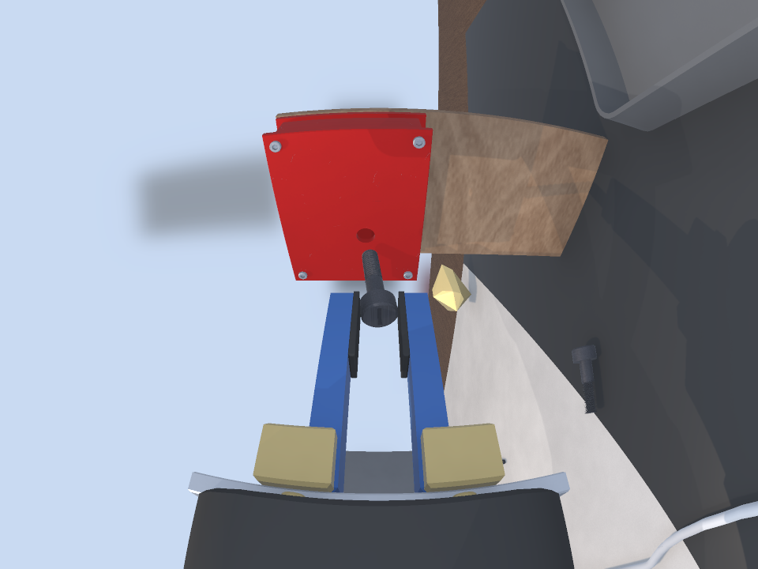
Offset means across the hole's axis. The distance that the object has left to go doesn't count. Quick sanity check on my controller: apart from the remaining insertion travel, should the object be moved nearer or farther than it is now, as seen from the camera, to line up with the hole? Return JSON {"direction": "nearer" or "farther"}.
{"direction": "nearer"}
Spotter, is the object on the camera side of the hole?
No
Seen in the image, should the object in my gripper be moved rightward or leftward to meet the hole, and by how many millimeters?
Leftward, 2.4 mm
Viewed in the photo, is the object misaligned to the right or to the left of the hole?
Right
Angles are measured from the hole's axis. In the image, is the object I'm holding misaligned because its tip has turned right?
No
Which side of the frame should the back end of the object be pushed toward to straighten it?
Left
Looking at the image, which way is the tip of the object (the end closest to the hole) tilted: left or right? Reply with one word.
left
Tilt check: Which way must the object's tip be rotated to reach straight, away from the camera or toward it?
The tip must be rotated 4° toward the camera.
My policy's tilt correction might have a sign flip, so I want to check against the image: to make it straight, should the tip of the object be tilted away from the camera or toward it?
The tip should be tilted toward the camera.
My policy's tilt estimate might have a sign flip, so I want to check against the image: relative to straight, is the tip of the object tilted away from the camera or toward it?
The tip is tilted away from the camera.
